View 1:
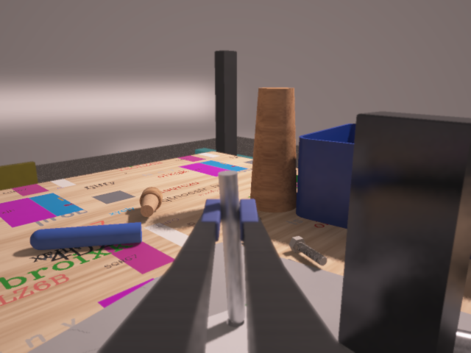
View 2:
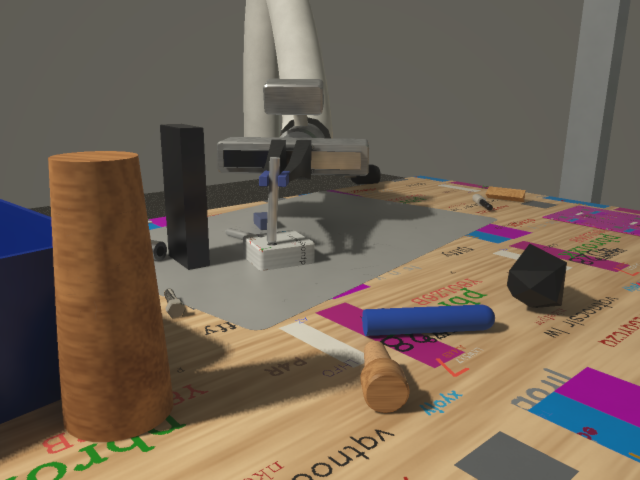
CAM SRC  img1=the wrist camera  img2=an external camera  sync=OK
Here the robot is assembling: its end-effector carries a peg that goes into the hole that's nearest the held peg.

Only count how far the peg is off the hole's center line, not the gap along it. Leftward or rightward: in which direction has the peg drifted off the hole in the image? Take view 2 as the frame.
Leftward
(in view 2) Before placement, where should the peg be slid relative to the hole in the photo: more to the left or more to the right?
It should be slid more to the right.
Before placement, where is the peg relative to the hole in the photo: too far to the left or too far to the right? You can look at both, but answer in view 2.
It's too far to the left.
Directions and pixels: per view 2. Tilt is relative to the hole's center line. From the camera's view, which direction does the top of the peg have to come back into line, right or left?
Left
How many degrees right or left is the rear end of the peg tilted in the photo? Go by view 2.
3° right.
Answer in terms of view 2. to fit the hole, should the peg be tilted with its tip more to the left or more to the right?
right
